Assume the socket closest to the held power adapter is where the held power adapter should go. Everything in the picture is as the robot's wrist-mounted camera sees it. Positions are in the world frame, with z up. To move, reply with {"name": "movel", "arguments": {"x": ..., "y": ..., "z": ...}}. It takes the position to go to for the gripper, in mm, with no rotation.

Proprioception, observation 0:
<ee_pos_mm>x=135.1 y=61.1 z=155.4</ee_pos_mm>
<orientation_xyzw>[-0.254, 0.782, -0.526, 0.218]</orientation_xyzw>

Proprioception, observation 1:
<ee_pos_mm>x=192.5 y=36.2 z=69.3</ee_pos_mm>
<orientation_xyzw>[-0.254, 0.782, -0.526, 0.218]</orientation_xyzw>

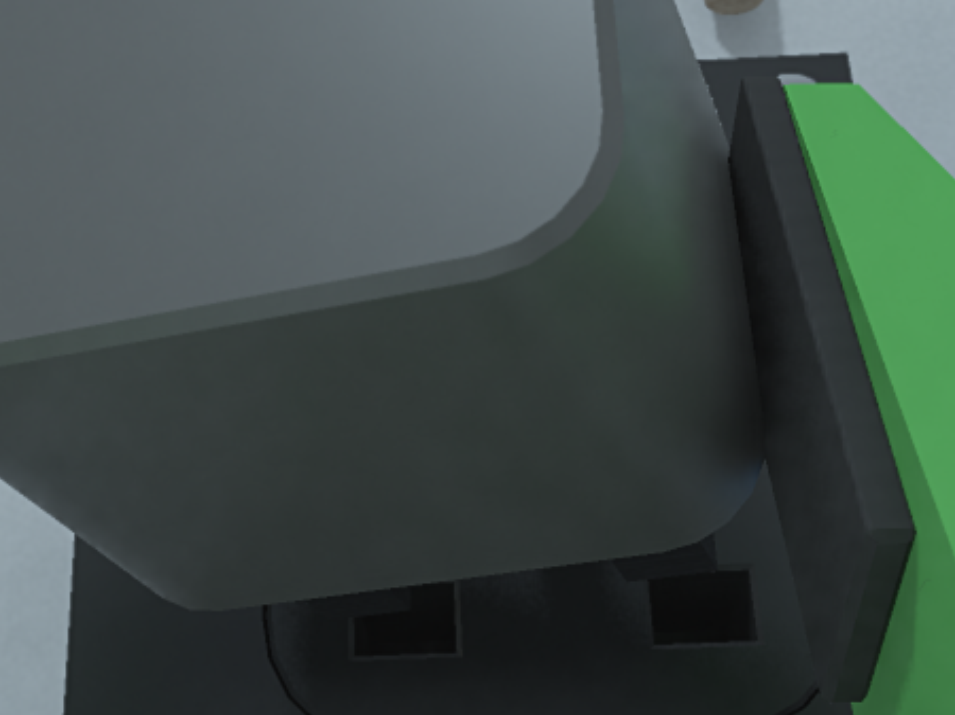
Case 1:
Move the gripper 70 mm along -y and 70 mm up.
{"name": "movel", "arguments": {"x": 192.5, "y": -33.8, "z": 139.3}}
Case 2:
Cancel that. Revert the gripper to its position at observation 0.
{"name": "movel", "arguments": {"x": 135.1, "y": 61.1, "z": 155.4}}
